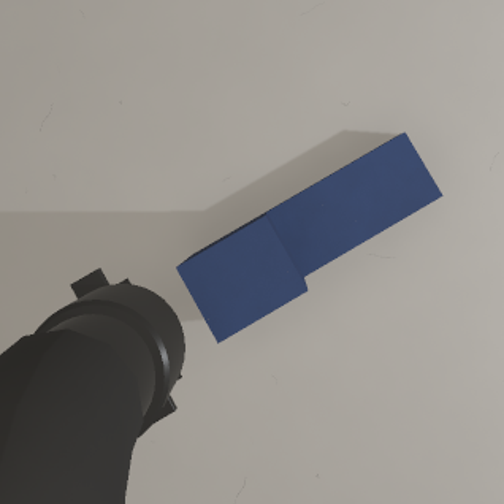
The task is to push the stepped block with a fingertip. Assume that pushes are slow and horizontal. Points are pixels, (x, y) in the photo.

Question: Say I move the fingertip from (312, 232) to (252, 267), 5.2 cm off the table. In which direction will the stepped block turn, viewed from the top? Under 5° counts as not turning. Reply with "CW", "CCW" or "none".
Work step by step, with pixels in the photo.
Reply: In the photo, it goes mostly left.
The center of mass is at (280, 248).
The push's line passes through the center of mass.
Pushing left, through the center of mass, slides it with almost no turn.
Answer: none
